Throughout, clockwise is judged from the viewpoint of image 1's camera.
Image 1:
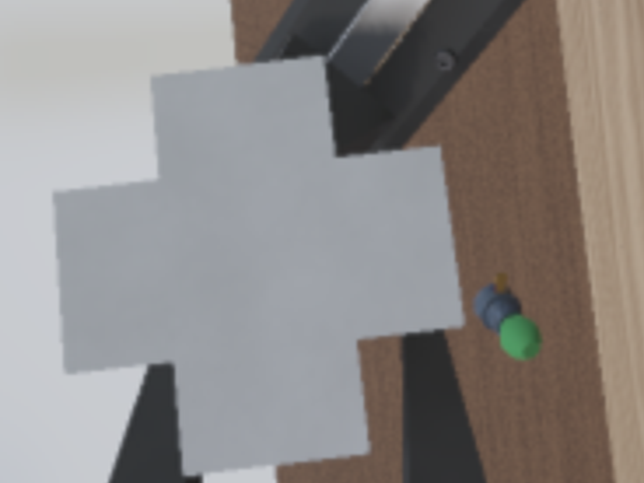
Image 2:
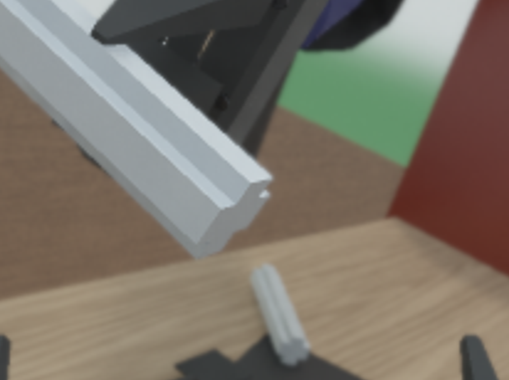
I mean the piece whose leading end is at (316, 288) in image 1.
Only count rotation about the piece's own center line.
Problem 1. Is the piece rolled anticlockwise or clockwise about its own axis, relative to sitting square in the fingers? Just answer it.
Anticlockwise
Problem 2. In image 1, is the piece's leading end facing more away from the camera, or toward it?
Away
